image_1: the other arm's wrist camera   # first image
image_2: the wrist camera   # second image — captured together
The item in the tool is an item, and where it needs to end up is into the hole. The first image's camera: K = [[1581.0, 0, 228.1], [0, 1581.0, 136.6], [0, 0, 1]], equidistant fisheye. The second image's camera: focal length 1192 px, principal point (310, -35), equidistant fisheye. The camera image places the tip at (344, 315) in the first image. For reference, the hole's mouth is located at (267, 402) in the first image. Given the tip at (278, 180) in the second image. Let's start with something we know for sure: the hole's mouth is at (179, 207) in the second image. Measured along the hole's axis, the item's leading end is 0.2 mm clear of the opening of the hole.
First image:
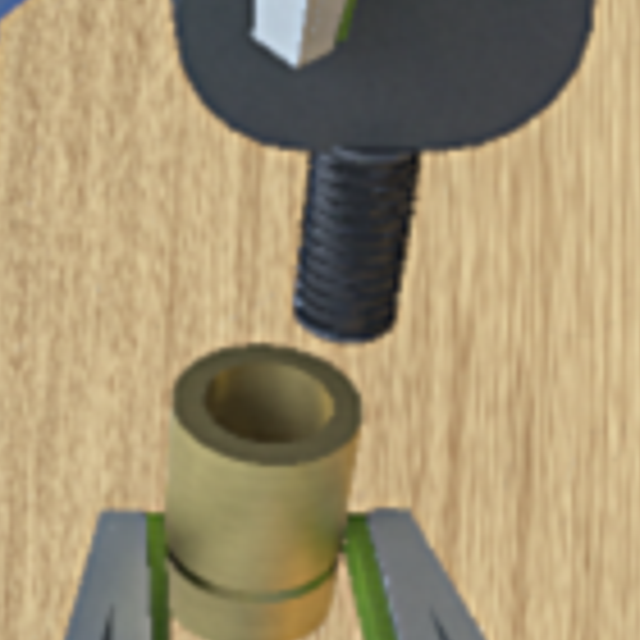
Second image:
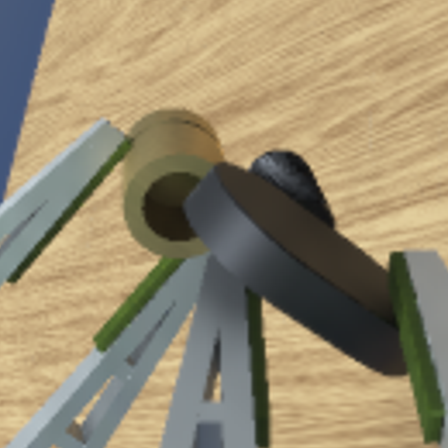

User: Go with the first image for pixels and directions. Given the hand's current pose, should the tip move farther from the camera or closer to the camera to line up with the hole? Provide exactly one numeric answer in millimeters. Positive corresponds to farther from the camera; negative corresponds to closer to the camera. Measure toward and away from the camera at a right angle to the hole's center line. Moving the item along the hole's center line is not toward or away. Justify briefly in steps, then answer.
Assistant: The first image: tip at (344, 315), hole at (267, 402)
The second image: tip at (278, 180), hole at (179, 207)
Let g be the gap along the axis, d the offset away from the first image's camera, and s the offset to the right in the first image
s ≈ 5.7 mm
In the first image it looks 8.6 mm out along the axis: 0.77 g + 0.63 d - 0.02 s = 8.6
In the second image it looks 14.6 mm across the axis (right is positive): 0.86 d + 0.51 s = 14.6
Solving: g = 0.2 mm, d = 13.6 mm
Final answer: -13.6
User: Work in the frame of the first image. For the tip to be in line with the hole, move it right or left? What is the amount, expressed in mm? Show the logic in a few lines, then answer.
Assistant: Tip at (344, 315), hole at (267, 402)
Gap along the axis ≈ 0.2 mm
Pushed straight in, it lands at (343, 316)
Its miss has a component of 65.1 px right
Scale that way ≈ 11.42 px/mm
Offset = 65.1 / 11.42 = 5.7 mm
Final answer: Left, 5.7 mm
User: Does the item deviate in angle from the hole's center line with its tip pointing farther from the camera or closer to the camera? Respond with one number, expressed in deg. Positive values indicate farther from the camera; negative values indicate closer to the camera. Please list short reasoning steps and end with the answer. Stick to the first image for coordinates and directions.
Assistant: If it were straight, the item would be seen about 54° from end-on
It's seen about 54° from end-on
Its back end leans 54 - 54 = 0°
Final answer: 0
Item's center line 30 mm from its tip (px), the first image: (382, 17)
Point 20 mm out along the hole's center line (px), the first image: (288, 201)
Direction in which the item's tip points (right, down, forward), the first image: [-0.07, 0.87, 0.50]
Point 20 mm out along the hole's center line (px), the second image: (188, 264)
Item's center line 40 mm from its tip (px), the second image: (326, 302)
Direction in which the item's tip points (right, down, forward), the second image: [-0.16, -0.18, 0.97]
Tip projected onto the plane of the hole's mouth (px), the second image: (278, 179)
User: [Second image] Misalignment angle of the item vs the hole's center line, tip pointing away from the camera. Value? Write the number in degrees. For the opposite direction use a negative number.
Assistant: 0
